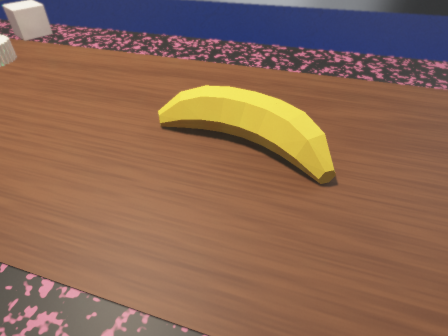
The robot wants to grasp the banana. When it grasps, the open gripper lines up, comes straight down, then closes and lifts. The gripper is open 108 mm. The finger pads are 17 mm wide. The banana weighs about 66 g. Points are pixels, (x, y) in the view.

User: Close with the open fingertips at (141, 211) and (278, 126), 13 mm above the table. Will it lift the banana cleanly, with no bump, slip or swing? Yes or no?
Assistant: No
